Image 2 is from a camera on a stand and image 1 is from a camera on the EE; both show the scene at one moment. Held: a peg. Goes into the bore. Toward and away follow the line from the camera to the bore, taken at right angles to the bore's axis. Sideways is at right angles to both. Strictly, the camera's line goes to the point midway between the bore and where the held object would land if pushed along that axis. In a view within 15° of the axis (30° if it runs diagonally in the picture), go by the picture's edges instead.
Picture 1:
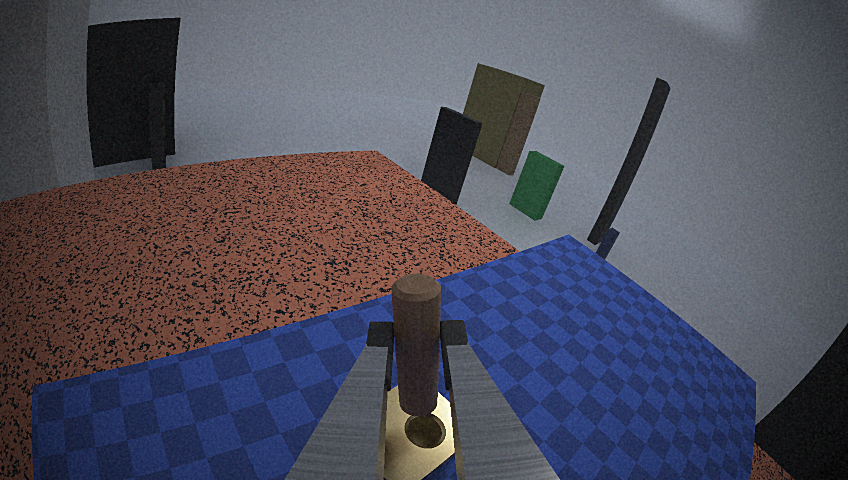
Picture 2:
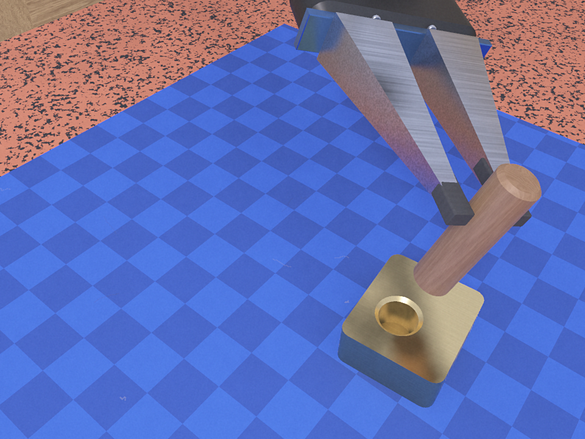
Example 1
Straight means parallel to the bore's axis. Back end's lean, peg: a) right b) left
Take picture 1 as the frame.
b

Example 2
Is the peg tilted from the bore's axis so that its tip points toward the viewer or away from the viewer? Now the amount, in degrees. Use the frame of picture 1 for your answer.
2° toward

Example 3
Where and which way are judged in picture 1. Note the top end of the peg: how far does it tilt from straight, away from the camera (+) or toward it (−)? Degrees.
2°
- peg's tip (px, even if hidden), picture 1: (418, 404)
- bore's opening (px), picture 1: (425, 429)
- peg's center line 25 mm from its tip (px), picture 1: (417, 371)
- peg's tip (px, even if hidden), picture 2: (429, 280)
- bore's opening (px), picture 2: (399, 315)
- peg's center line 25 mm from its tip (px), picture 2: (457, 250)
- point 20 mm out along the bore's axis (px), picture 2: (406, 291)
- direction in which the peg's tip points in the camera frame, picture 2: [-0.31, 0.62, 0.72]
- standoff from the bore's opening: 26.5 mm
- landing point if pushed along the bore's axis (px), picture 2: (419, 313)
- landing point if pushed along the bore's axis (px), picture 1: (407, 426)
